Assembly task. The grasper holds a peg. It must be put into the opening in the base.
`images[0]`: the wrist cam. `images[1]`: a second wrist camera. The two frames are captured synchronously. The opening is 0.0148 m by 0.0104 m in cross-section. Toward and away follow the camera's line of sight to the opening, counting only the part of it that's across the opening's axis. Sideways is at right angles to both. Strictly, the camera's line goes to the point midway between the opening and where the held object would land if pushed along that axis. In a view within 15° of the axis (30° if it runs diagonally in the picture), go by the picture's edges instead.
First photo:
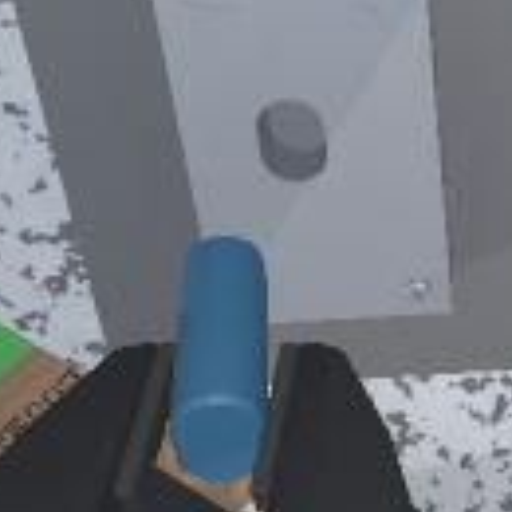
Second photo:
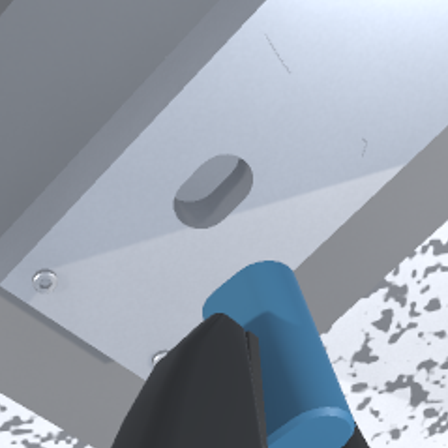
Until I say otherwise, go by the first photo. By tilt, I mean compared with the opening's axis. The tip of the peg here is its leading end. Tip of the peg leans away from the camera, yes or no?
No

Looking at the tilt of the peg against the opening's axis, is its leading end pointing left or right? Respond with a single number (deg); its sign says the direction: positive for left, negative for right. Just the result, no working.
+9.3
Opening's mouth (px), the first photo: x=292, y=141
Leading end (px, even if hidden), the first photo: x=226, y=274
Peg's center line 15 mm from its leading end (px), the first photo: x=223, y=357
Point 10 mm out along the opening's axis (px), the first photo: x=283, y=175
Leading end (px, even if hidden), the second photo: x=247, y=293
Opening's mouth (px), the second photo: x=213, y=192
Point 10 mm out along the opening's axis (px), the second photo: x=226, y=222
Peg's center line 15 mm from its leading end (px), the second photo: x=275, y=370
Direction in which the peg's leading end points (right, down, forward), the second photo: [-0.20, -0.73, 0.65]
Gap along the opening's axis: 34.6 mm
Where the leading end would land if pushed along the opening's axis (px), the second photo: x=196, y=178
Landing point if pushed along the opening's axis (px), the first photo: x=266, y=142
